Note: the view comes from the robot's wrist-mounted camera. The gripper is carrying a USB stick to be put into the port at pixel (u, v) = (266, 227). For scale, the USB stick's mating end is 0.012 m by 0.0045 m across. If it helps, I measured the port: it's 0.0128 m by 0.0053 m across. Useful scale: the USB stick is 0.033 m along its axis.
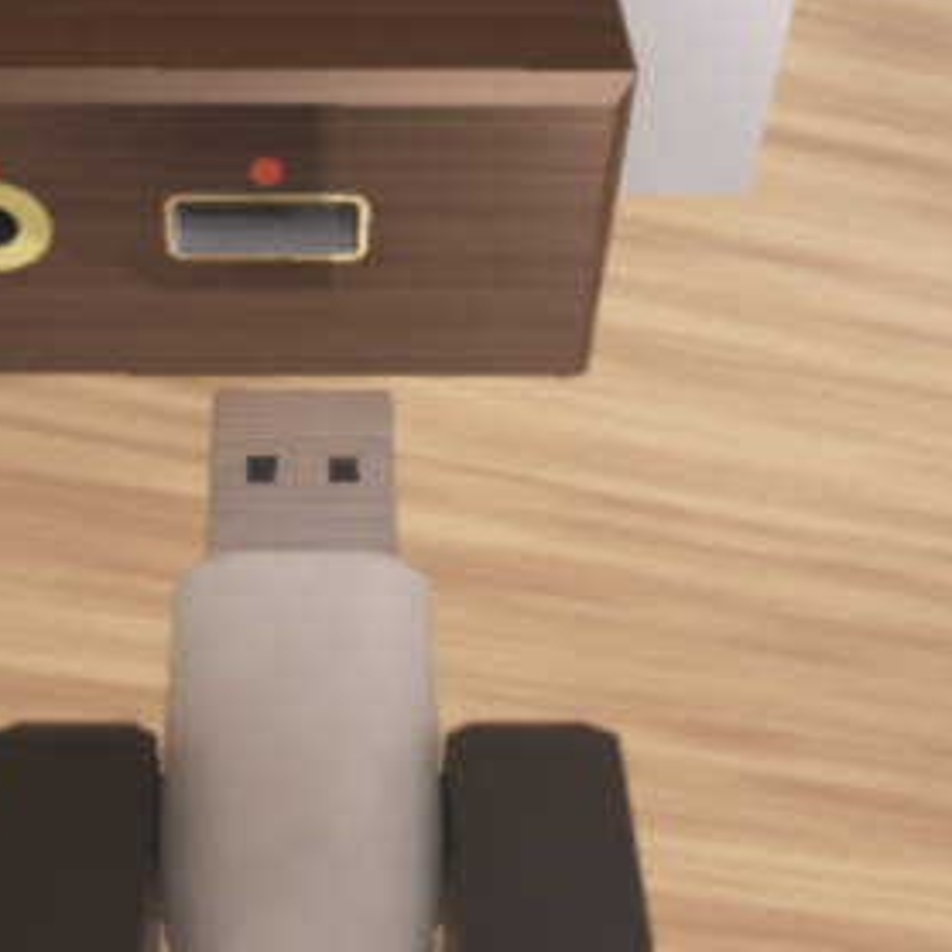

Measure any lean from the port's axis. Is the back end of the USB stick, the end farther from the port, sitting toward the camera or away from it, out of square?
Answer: Away from it

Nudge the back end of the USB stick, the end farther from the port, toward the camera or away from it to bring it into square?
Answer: Toward the camera

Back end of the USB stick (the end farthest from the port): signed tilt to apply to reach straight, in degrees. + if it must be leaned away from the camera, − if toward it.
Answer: -10°

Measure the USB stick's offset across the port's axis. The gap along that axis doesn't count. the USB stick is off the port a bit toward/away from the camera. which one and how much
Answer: away, 9.3 mm

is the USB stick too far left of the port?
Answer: no

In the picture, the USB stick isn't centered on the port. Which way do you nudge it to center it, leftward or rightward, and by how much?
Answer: Leftward, 2.6 mm

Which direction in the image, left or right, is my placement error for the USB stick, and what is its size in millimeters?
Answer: Right, 2.6 mm
